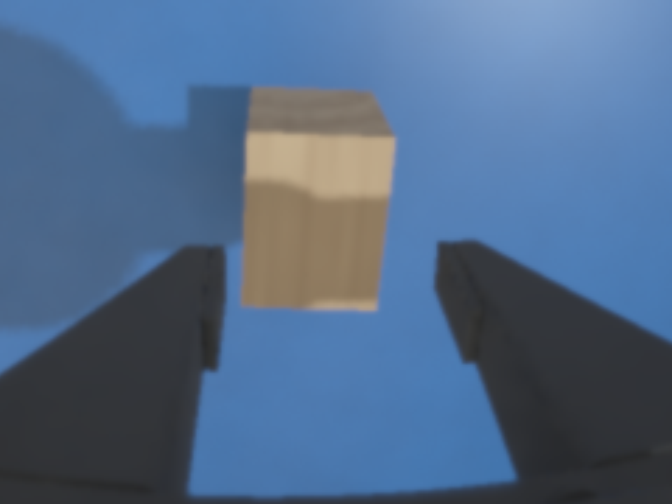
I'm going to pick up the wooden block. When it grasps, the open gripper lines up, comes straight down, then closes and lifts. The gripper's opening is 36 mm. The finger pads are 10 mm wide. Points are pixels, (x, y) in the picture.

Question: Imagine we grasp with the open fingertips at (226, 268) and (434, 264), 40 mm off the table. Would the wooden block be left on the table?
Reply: Yes.
